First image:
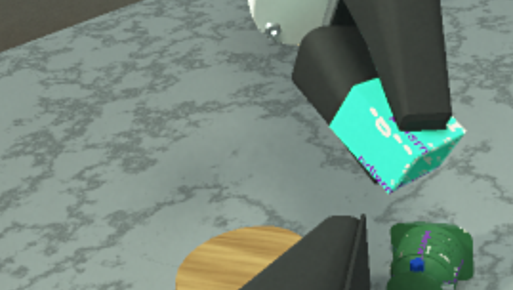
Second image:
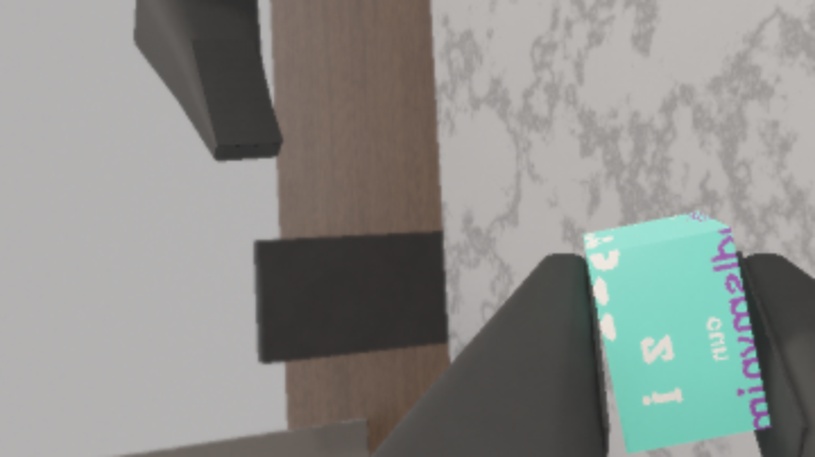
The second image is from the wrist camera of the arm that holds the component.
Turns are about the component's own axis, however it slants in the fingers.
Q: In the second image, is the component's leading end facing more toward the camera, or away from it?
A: away

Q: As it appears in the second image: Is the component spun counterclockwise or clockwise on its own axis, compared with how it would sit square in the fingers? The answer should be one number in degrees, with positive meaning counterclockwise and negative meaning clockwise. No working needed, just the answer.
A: 12

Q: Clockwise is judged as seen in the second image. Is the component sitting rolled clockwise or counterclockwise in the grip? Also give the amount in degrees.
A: counterclockwise, 12°

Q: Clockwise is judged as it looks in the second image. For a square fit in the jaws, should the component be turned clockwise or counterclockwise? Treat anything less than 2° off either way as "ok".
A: clockwise

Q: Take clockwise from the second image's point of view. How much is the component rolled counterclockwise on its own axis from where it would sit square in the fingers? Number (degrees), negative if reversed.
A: 12
